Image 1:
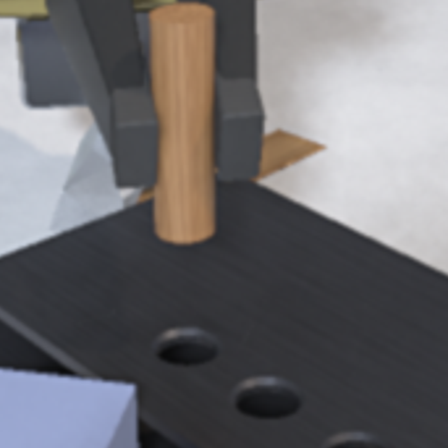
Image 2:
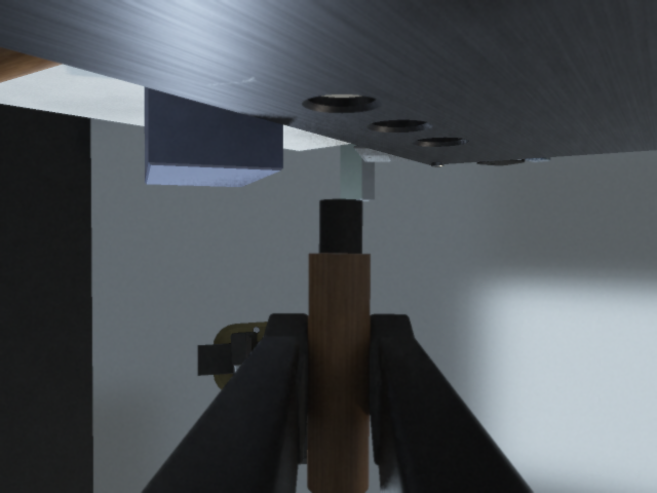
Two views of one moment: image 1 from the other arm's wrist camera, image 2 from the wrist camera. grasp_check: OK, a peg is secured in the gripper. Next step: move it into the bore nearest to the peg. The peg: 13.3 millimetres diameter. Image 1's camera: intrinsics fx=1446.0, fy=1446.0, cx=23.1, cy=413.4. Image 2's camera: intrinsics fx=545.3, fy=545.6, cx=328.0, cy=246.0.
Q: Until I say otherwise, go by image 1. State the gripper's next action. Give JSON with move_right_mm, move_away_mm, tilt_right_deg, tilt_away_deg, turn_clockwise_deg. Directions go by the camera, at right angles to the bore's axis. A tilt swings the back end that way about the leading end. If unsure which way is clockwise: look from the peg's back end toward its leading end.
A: {"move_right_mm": 0.3, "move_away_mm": 0.3, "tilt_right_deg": 0, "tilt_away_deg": -2, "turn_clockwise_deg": 0}
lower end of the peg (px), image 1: (184, 229)
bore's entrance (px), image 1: (186, 346)
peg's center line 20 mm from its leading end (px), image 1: (183, 146)
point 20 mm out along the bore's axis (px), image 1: (186, 273)
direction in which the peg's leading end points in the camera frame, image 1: [0.07, 0.84, 0.54]
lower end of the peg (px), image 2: (339, 253)
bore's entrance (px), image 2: (341, 104)
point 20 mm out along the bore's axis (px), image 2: (341, 198)
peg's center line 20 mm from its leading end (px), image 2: (338, 346)
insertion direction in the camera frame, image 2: [0.00, -1.00, -0.03]
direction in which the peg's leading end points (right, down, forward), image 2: [0.01, -1.00, 0.00]
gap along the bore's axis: 32 mm
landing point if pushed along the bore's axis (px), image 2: (340, 104)
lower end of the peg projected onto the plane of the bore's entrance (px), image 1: (185, 347)
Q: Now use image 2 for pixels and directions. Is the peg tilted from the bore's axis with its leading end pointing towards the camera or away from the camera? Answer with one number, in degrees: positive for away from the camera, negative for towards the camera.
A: 2
